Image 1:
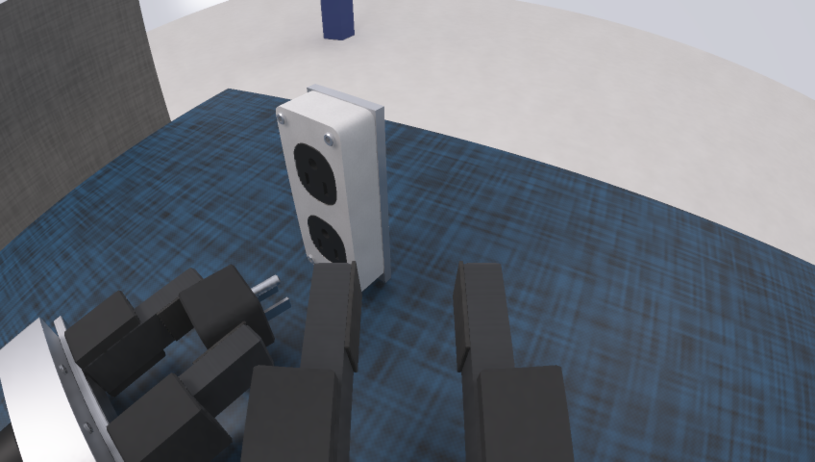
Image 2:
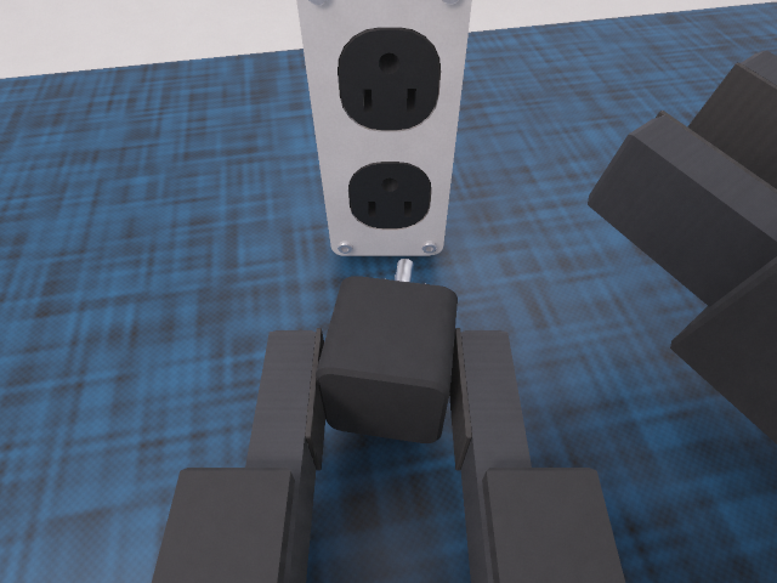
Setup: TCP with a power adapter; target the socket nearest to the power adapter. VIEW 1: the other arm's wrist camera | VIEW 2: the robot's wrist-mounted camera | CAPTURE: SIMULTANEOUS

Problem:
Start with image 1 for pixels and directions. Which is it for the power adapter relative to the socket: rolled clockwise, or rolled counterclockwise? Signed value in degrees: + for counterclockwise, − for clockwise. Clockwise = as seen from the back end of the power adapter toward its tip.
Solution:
0

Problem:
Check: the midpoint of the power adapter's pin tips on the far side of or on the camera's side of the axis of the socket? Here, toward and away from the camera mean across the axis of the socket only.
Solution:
camera's side

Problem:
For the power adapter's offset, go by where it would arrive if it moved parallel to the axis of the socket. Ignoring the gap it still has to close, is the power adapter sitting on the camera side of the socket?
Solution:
Yes

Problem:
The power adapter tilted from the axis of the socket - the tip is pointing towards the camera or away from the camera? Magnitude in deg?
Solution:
5° towards

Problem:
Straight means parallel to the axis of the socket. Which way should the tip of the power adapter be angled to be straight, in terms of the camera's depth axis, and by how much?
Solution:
Away from the camera, 5°

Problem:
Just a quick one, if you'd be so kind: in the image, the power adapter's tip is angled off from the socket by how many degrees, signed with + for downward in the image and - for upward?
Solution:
+7°

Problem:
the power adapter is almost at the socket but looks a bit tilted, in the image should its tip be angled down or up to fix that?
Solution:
its tip should be angled up.

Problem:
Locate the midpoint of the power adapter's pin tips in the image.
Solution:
x=281, y=286

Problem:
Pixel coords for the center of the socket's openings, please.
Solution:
x=326, y=241

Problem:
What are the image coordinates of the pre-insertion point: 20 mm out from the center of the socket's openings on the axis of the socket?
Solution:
x=297, y=263

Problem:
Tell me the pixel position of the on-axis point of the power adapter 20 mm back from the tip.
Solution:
x=245, y=307

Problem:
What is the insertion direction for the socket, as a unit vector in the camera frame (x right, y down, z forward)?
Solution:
[0.63, -0.53, 0.57]

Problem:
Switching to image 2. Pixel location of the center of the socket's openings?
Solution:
x=389, y=198

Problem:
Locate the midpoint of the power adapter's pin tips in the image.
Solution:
x=405, y=276

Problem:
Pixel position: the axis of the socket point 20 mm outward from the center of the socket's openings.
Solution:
x=390, y=239

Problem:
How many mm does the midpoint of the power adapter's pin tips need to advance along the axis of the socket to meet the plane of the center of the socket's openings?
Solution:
34.8 mm

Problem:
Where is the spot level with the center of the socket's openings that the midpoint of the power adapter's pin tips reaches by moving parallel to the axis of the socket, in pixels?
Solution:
x=403, y=199

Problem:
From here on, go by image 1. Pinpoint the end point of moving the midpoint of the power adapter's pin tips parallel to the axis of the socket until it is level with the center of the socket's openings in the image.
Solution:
x=333, y=246

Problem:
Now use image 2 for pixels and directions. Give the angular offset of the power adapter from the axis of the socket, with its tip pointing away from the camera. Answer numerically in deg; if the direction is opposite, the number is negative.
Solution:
+1
